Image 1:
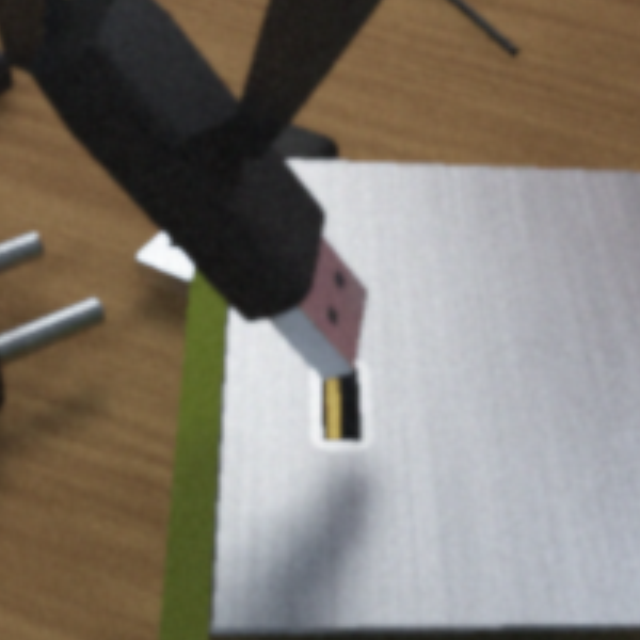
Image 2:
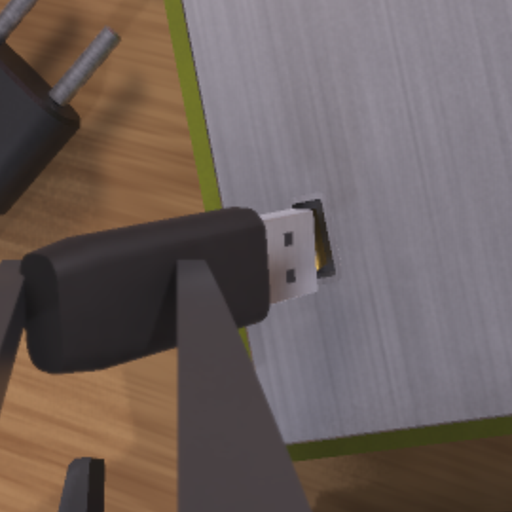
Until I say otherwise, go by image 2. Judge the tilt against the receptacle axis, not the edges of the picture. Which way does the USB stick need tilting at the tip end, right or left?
Left

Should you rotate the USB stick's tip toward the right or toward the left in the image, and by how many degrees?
Toward the left, 33.5°

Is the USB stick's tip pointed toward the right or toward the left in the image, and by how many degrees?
Toward the right, 33.5°

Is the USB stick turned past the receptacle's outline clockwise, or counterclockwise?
clockwise

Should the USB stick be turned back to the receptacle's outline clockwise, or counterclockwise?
counterclockwise

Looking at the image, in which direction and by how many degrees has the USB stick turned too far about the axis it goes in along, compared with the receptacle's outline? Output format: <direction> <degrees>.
clockwise 11.0

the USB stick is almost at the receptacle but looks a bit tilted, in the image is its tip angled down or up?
its tip is angled up.

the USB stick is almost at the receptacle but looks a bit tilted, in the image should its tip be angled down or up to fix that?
its tip should be angled down.

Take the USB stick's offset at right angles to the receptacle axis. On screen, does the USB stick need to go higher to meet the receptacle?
Yes

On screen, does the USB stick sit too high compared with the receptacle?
No
